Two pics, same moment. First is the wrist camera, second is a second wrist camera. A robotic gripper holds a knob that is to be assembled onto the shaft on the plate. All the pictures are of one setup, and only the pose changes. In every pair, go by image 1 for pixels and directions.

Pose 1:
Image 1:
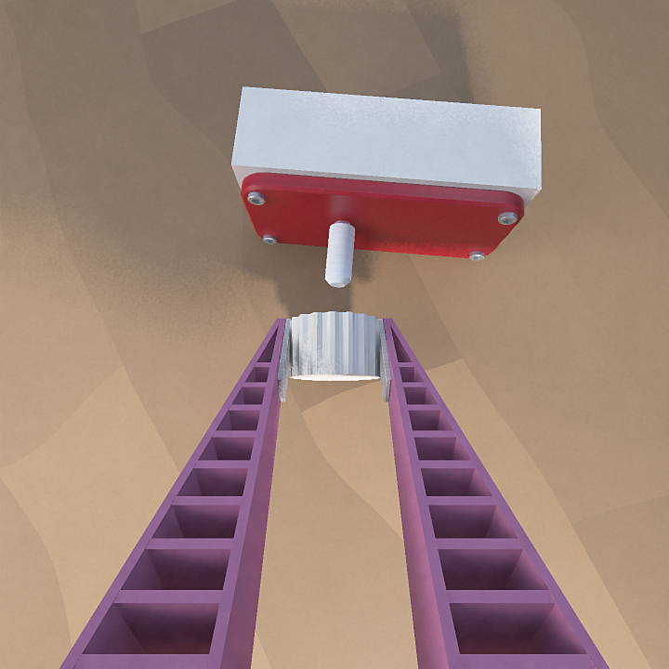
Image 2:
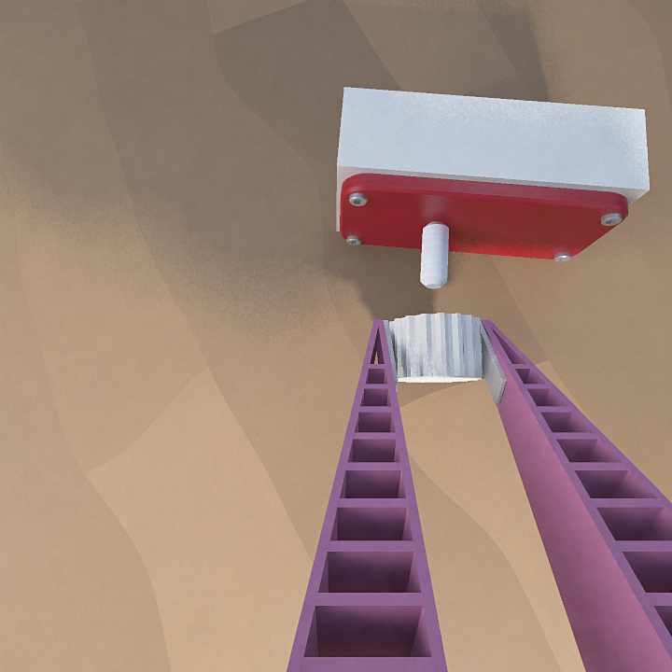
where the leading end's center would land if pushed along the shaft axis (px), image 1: x=338, y=282
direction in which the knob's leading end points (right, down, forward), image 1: [0.00, -0.99, 0.17]

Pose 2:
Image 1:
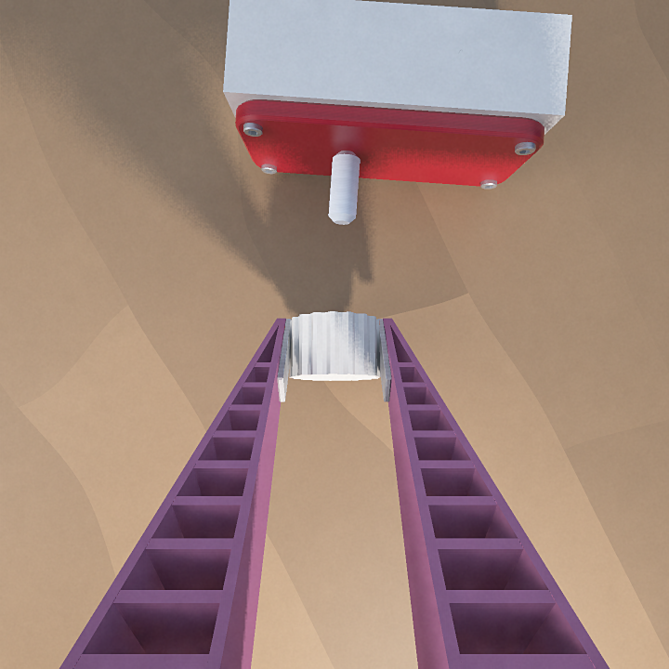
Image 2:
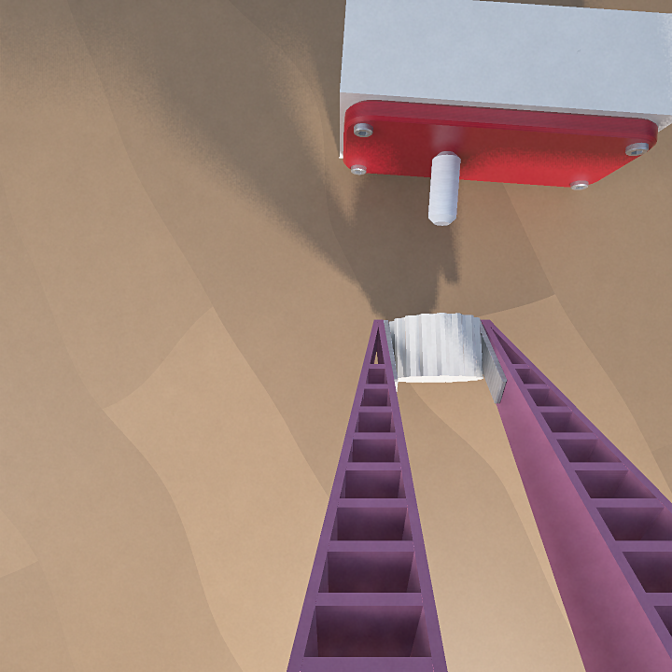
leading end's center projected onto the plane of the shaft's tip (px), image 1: x=341, y=223
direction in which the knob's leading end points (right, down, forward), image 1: [0.00, -0.99, 0.17]

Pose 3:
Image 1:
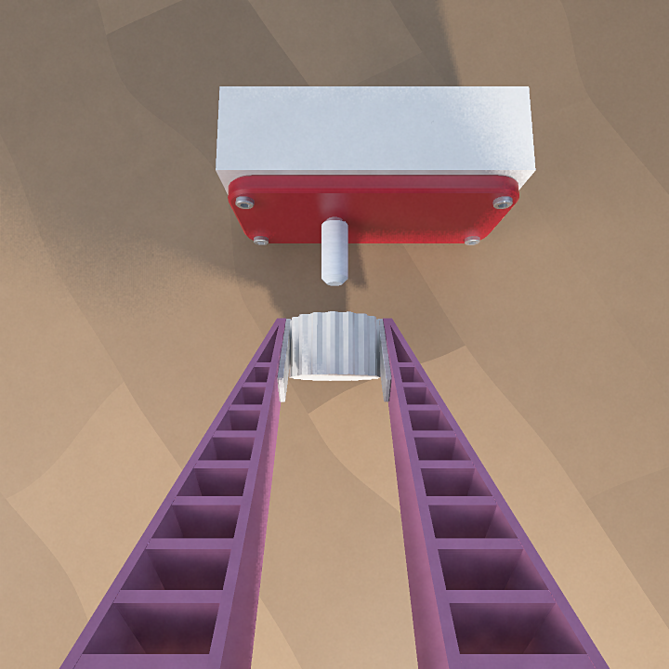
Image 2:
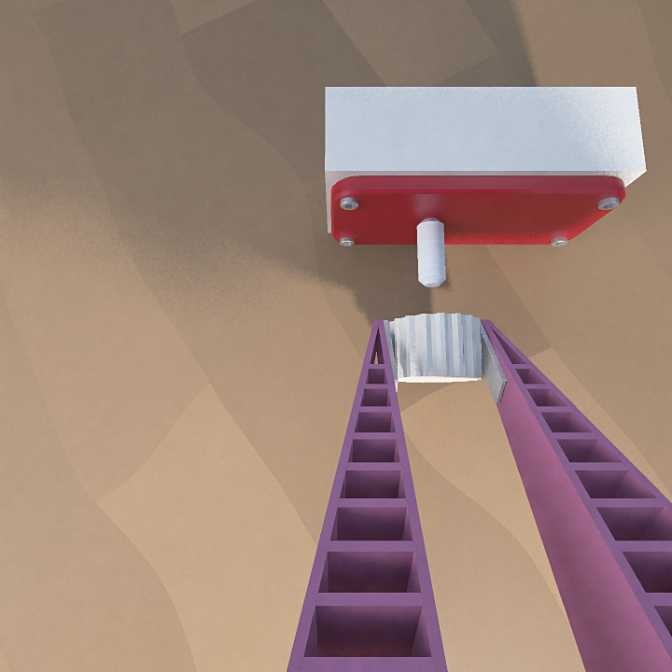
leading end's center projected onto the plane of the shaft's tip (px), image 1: x=334, y=283
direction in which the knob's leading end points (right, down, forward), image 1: [0.00, -0.99, 0.17]

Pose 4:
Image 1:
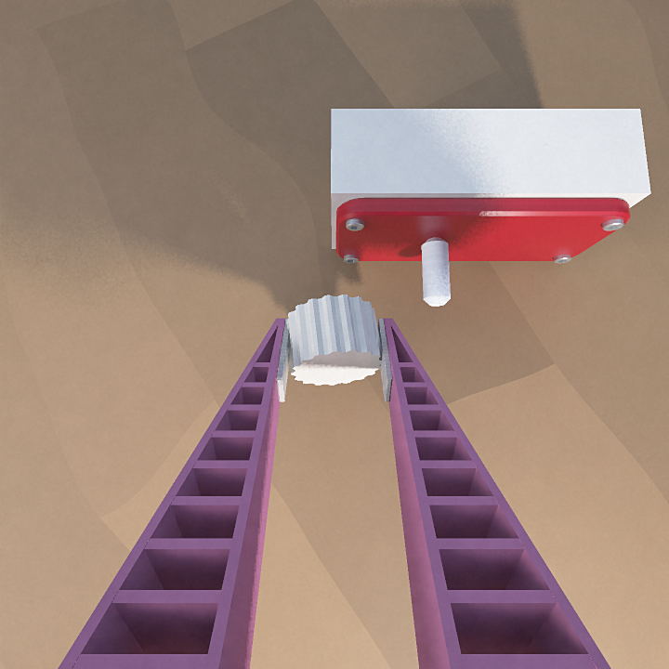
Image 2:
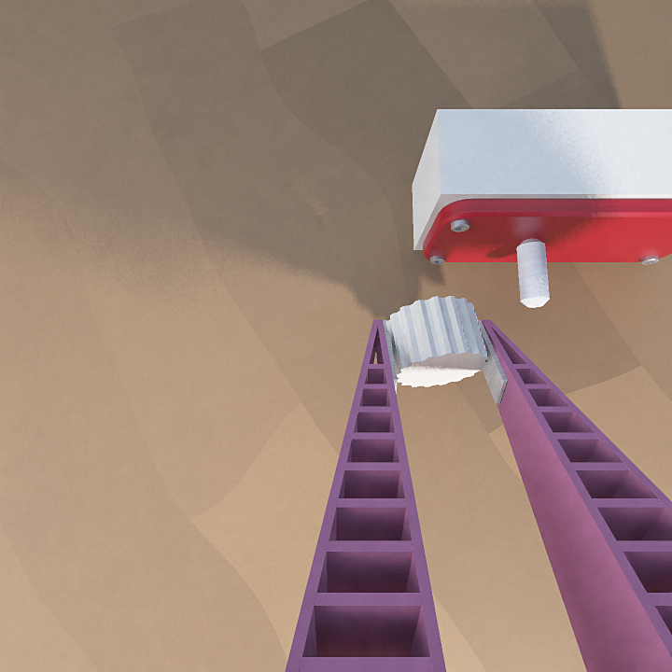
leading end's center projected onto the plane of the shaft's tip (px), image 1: x=330, y=304
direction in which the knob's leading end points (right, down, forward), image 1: [-0.12, -0.90, 0.42]
